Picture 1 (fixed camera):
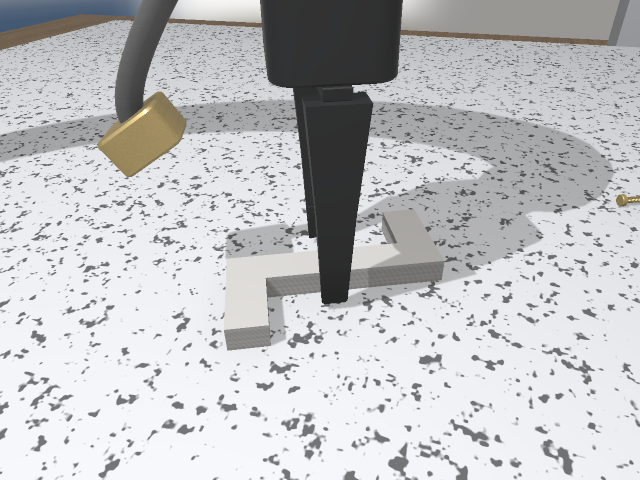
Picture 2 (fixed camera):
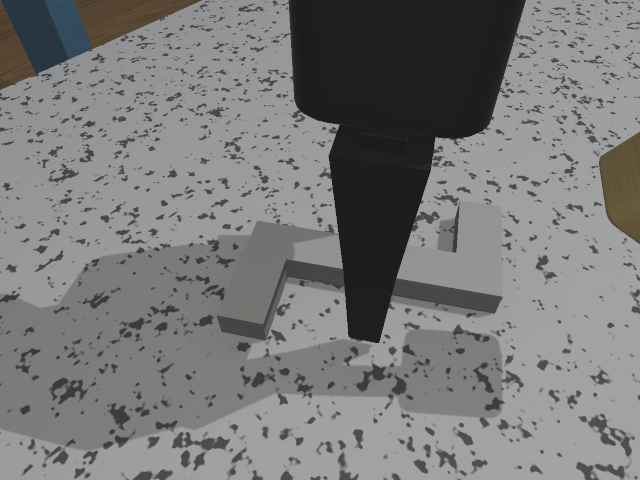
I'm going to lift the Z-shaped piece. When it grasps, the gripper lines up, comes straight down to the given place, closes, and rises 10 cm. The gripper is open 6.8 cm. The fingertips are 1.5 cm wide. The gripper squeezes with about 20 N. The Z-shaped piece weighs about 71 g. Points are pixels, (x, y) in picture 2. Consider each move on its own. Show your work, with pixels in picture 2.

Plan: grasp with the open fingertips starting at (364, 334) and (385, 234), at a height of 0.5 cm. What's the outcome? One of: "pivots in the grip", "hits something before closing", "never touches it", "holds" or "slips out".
Way in: clear.
The fingers overlap it by 1.0 cm from their tips.
Width at the pads: 2.3 cm
Once gripped, the pads press on it head-on.
Weight: about 71 g
Center of mass: (370, 265), 0.4 cm horizontally from the middle of where it's gripped
The pads can hold that.
Answer: holds

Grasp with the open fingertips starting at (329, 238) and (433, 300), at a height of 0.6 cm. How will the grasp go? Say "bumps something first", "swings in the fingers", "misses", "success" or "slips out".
Way in: a finger hits the Z-shaped piece at (445, 281).
Answer: bumps something first
